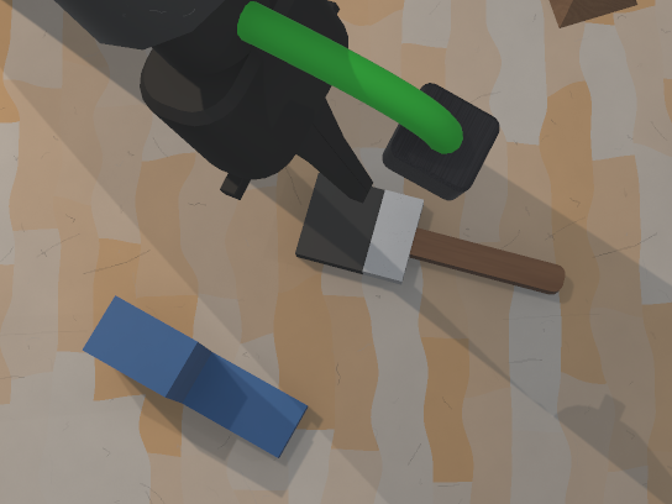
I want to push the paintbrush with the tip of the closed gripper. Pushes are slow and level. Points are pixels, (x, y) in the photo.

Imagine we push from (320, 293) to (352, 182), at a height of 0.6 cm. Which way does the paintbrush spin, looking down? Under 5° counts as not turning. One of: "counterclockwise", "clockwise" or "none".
clockwise
